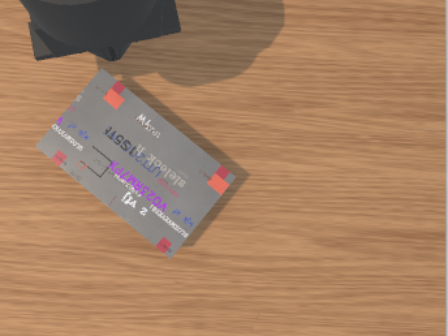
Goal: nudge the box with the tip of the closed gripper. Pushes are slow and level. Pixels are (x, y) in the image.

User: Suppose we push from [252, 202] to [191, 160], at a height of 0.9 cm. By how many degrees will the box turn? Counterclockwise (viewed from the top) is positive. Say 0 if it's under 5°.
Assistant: 13
